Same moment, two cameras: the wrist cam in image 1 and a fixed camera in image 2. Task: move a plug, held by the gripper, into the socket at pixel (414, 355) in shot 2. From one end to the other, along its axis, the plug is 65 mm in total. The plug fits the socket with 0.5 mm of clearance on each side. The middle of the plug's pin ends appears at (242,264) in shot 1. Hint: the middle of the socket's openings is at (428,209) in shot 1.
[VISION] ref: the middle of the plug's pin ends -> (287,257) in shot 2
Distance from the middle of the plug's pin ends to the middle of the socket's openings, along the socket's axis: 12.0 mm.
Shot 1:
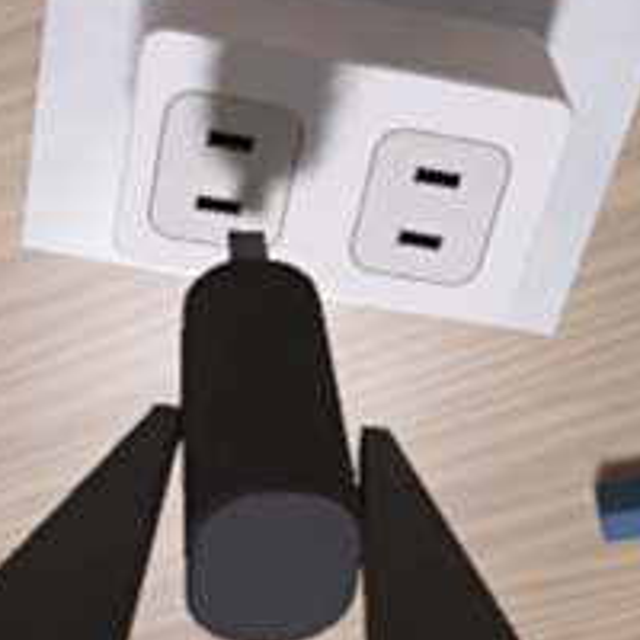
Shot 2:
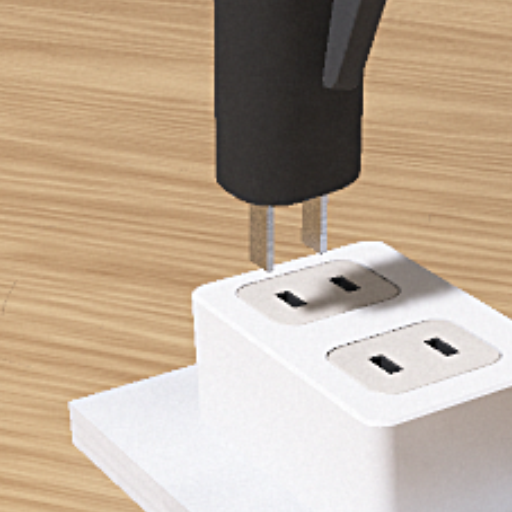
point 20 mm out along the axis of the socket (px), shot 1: (438,274)
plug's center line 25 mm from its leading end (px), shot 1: (252,360)
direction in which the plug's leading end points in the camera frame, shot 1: [-0.09, -0.50, 0.86]
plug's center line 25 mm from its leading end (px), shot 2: (289,142)
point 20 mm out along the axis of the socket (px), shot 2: (412,259)
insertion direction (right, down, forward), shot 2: [0.00, 0.91, 0.41]
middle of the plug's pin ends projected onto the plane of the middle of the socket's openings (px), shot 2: (290,312)
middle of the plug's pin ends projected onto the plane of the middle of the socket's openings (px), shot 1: (246,226)
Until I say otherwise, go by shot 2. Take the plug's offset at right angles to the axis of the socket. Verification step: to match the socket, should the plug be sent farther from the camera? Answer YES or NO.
NO
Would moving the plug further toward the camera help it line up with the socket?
Yes
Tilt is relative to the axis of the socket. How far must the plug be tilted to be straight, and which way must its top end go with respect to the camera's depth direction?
5.3 degrees, top end away from the camera
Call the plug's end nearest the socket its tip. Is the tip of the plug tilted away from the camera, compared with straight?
Yes
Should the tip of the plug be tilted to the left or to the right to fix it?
The tip should be tilted to the right.
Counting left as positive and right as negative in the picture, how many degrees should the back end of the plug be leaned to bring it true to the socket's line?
3.1°
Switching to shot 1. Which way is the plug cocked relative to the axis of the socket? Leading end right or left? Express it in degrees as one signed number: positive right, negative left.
-6.0
